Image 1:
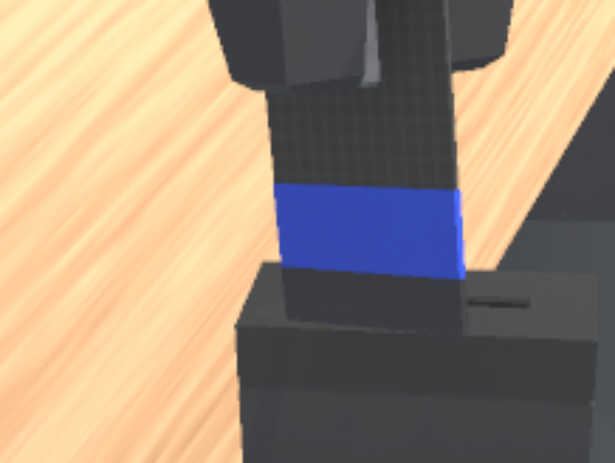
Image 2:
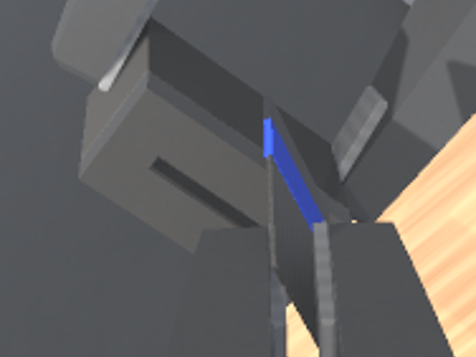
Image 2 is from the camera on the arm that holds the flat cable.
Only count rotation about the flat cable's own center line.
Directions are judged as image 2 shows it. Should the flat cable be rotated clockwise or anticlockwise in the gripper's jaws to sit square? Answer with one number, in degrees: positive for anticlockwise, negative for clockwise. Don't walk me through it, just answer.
-21
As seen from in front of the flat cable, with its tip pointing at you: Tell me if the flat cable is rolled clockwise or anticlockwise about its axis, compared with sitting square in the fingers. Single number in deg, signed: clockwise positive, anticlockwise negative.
21
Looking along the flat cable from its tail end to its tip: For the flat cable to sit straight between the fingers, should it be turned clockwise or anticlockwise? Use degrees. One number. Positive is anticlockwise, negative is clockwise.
-21
